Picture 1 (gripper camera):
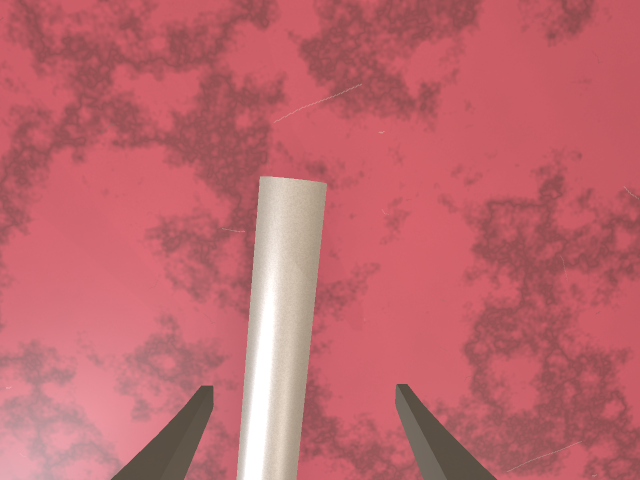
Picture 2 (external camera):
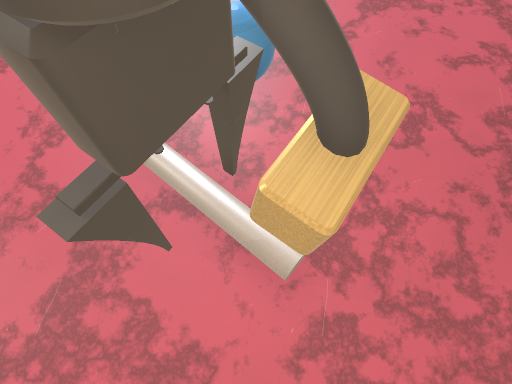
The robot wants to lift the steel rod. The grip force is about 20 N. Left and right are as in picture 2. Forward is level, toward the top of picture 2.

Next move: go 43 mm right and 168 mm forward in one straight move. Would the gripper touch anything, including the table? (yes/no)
yes
